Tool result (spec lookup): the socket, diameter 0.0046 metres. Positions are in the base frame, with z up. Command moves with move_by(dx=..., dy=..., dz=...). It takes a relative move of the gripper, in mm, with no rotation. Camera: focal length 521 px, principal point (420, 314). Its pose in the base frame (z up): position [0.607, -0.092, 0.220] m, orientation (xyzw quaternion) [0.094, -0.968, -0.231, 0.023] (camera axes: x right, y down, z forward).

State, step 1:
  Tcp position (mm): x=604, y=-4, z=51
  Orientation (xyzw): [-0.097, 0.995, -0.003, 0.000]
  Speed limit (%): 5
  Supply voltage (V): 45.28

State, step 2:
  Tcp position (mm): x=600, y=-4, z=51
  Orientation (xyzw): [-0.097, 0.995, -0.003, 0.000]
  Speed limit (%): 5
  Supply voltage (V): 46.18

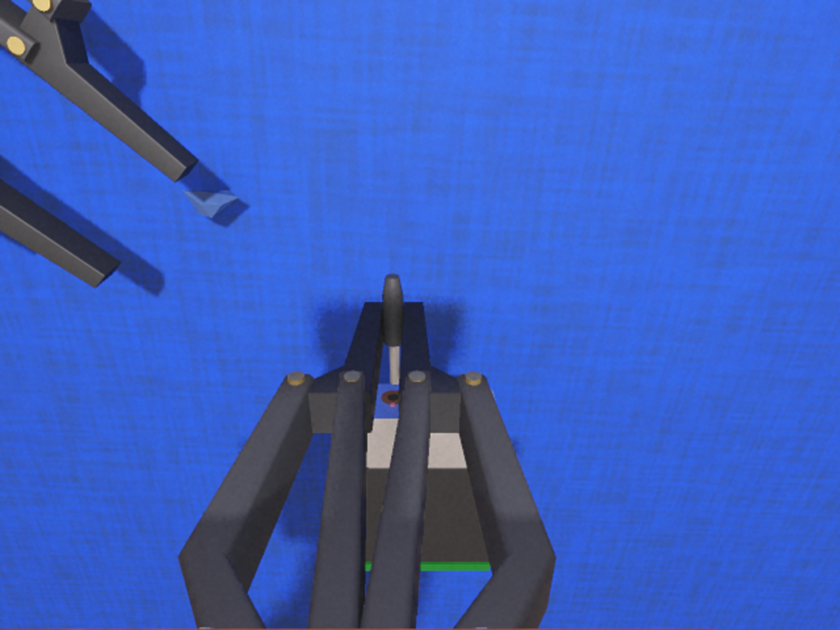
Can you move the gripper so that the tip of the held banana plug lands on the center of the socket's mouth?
move_by(dx=-1, dy=9, dz=-4)
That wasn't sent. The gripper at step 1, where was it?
x=604, y=-4, z=51
